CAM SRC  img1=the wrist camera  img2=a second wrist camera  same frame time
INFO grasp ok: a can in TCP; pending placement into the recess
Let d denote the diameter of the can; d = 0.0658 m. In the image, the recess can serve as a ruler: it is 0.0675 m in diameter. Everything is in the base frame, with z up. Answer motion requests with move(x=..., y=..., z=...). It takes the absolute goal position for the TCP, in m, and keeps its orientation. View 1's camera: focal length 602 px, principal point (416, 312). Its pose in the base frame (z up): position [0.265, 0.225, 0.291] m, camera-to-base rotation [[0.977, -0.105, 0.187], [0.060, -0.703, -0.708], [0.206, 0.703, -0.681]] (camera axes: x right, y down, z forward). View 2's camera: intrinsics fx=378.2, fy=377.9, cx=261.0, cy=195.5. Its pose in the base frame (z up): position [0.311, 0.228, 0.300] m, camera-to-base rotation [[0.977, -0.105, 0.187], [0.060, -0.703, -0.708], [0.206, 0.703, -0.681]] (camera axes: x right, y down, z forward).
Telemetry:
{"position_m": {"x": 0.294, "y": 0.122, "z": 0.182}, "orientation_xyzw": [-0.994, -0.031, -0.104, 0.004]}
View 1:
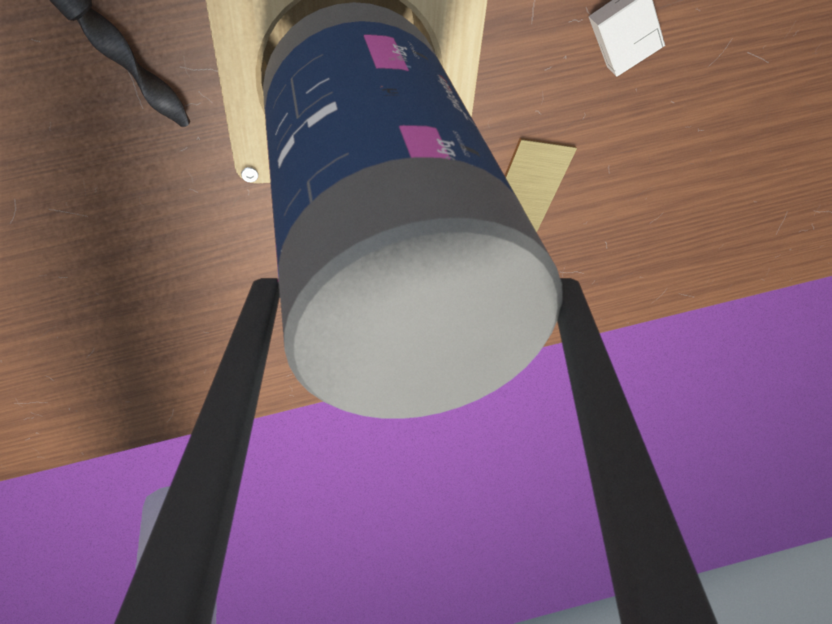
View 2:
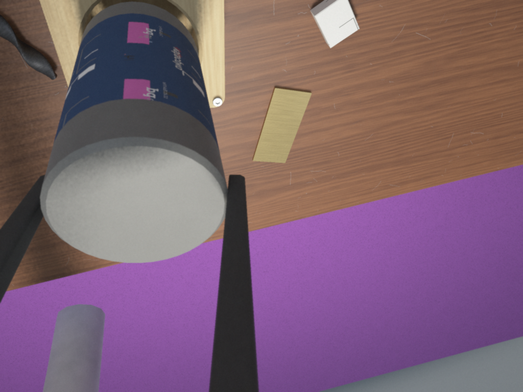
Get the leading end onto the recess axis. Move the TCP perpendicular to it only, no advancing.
move(x=0.295, y=0.122, z=0.182)
